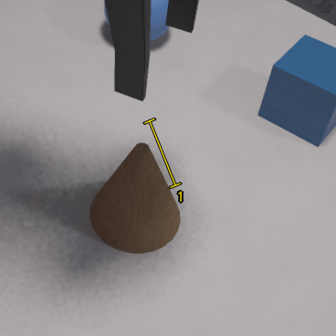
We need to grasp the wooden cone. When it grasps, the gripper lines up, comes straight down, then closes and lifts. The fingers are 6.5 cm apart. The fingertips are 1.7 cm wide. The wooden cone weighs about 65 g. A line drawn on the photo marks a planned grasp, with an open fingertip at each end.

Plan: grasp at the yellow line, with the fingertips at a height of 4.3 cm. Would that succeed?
No.
